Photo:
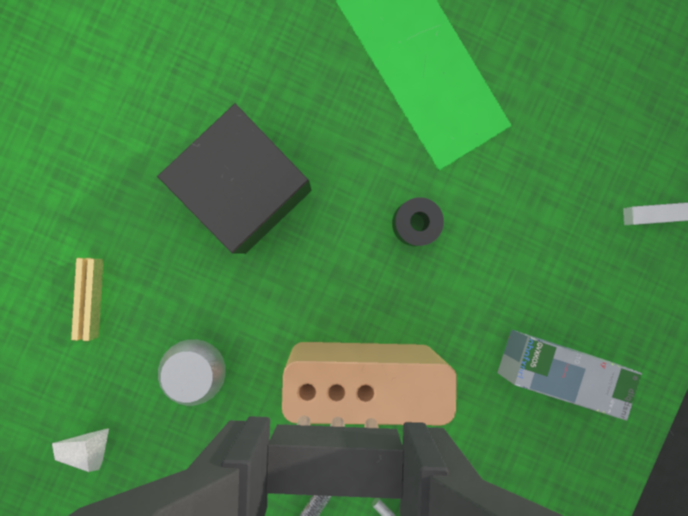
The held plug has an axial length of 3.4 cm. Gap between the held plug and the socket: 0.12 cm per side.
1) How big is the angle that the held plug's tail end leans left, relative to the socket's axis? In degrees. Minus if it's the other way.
2
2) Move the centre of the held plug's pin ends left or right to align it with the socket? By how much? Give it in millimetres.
0 mm
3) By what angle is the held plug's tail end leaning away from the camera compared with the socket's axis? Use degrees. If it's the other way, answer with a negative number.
-3
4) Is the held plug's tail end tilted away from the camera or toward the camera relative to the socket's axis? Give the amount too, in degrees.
Toward, 3°
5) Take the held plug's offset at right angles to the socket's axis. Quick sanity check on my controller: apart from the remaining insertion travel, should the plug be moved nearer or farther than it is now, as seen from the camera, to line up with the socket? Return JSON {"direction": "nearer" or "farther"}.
{"direction": "nearer"}
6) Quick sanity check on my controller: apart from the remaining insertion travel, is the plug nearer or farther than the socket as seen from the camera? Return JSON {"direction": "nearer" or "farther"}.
{"direction": "farther"}
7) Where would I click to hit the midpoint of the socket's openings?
[336, 393]
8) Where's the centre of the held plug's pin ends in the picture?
[337, 423]
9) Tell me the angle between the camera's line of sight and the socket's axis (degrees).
20°
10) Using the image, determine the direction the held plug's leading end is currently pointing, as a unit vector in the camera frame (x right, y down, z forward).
[0.01, 0.04, 1.00]
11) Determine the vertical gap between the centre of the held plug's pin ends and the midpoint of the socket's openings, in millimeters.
20 mm
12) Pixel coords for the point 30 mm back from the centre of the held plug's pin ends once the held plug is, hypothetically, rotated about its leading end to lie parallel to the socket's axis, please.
[340, 469]
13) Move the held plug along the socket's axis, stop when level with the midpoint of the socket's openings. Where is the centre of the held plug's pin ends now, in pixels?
[336, 402]
